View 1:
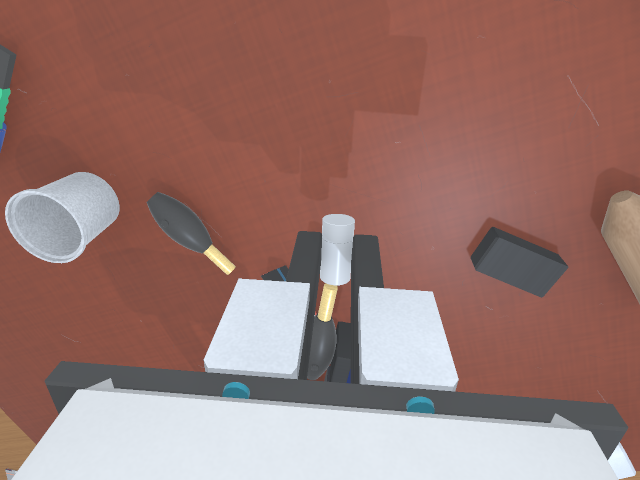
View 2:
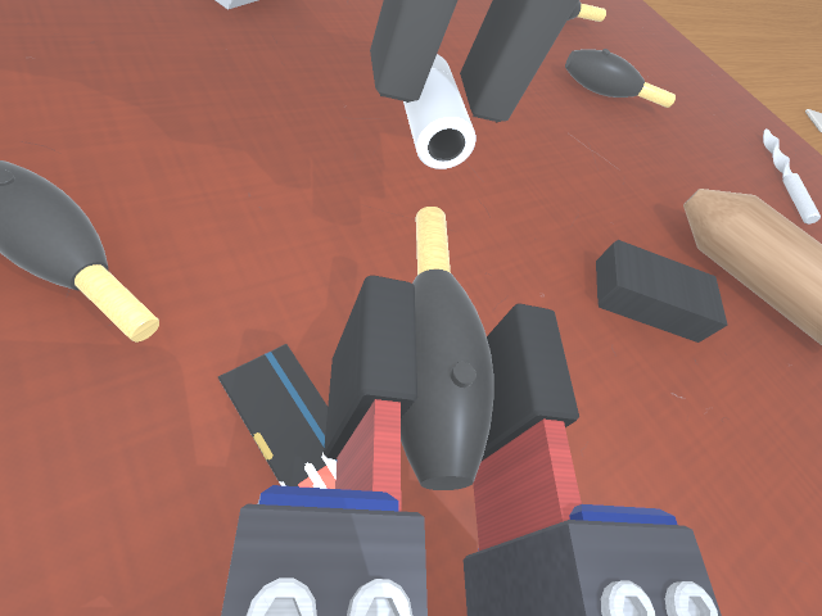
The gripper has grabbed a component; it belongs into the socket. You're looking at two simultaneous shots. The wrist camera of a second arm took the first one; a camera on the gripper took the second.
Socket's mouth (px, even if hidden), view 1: (335, 278)
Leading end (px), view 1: (330, 286)
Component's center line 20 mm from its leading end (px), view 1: (322, 324)
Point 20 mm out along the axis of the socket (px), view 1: (332, 321)
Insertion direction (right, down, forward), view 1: [0.04, -0.91, -0.40]
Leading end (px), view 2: (430, 216)
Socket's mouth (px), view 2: (446, 145)
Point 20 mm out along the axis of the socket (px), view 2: (470, 219)
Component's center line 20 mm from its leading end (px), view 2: (435, 300)
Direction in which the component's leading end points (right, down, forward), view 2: [-0.02, -0.81, 0.58]
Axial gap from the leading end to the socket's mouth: 9.4 mm
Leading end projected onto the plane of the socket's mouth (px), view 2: (422, 184)
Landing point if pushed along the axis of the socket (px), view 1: (332, 266)

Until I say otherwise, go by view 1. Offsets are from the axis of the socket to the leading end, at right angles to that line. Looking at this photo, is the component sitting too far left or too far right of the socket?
It's sitting too far left.

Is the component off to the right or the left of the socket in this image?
The left

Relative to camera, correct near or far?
Near

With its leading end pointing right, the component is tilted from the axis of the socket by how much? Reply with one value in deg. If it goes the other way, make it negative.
7.6

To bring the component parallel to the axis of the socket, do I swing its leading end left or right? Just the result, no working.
Left

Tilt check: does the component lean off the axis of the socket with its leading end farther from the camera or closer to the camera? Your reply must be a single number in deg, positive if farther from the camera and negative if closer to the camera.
-2.6

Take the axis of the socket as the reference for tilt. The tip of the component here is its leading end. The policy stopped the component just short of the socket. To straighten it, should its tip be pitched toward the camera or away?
Its tip should be pitched away from the camera.
